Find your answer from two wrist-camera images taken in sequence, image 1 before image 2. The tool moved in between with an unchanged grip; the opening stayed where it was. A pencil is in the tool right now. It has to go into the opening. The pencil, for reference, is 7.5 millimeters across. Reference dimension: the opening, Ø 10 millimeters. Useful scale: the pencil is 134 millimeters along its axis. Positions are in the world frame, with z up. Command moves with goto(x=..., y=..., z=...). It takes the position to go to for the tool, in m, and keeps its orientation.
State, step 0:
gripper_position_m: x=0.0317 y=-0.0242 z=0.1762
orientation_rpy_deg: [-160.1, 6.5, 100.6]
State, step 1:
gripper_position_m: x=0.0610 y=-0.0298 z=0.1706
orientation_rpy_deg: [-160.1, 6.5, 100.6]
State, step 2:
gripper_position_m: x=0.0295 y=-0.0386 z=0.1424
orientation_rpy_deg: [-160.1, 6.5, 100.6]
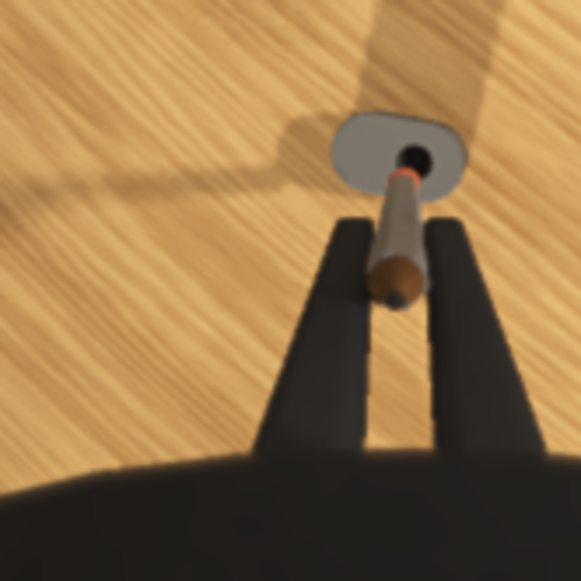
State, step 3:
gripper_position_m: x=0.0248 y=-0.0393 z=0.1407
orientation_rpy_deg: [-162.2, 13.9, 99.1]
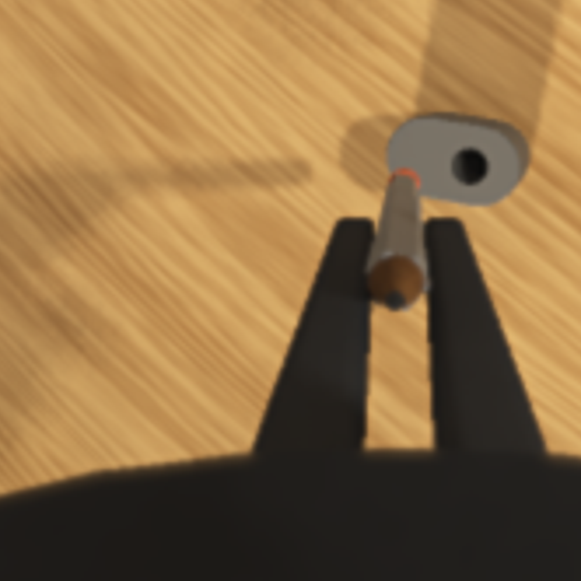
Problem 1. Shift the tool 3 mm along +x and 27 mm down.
goto(x=0.0278, y=-0.0393, z=0.1137)

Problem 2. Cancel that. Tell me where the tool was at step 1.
x=0.0610 y=-0.0298 z=0.1706

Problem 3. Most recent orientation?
[-162.2, 13.9, 99.1]
